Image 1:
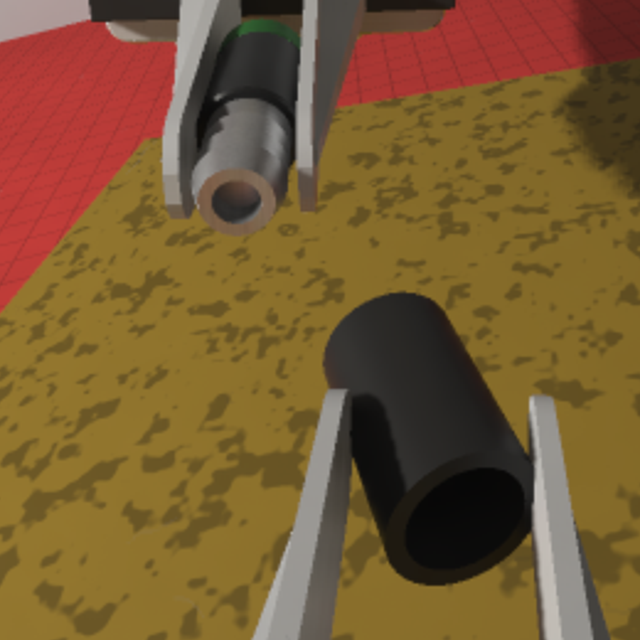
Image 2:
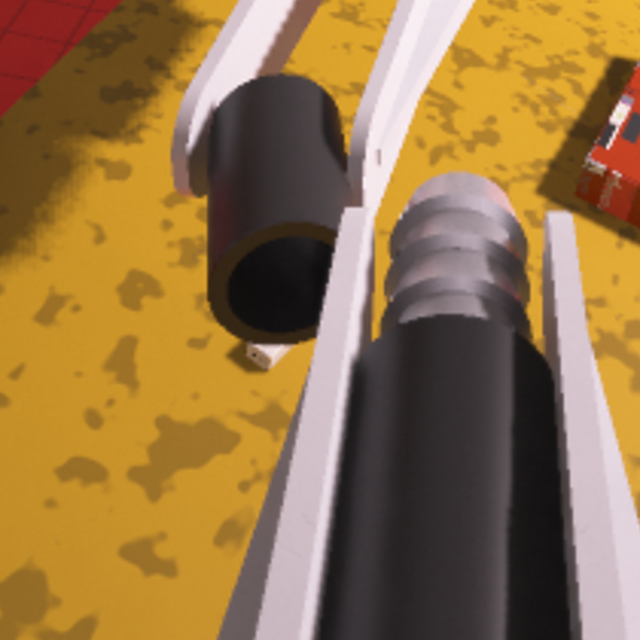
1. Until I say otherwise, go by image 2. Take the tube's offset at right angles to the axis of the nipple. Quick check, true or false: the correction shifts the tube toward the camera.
True

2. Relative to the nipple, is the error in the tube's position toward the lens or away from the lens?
Away from the lens

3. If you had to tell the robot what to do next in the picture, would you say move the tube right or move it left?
I'd say move it right.

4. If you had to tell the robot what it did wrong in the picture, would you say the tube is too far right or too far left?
I'd say it's too far left.

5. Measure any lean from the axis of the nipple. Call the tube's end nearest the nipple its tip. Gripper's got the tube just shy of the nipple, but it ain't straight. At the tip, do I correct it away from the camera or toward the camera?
Away

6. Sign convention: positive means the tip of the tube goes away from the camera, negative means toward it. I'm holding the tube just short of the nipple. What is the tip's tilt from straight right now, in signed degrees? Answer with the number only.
-2.4

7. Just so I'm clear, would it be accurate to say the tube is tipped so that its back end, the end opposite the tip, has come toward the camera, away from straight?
No

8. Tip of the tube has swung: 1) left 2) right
2

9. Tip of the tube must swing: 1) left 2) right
1
